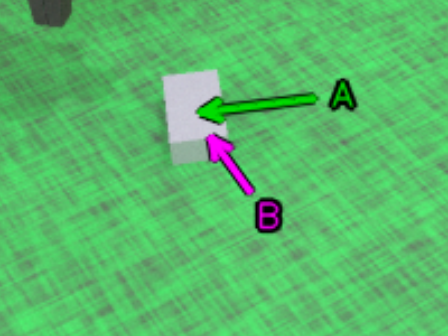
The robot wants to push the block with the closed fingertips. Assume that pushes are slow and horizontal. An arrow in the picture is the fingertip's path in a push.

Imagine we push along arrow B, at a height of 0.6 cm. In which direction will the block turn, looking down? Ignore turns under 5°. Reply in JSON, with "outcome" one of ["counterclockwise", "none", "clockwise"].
{"outcome": "none"}
